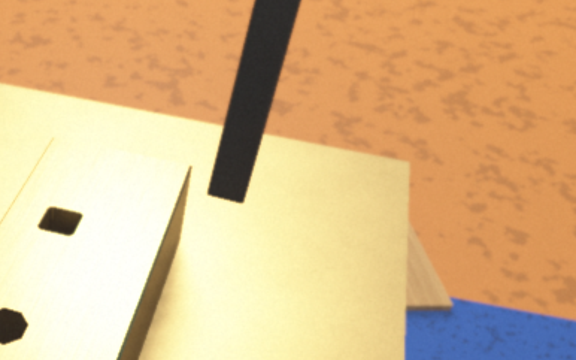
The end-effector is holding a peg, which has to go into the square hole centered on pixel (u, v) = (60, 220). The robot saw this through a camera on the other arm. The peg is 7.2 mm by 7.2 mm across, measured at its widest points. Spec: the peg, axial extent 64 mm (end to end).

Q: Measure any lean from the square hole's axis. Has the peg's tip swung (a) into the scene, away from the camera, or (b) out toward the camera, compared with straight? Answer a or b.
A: b
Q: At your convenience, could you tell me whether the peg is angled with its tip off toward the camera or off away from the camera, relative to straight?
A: Toward
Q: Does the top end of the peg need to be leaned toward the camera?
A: Yes
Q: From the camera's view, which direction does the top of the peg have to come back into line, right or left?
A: Left
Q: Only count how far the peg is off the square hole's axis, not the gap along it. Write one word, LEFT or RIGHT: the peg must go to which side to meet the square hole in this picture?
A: LEFT
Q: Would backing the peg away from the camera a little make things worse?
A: No
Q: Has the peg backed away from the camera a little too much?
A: No
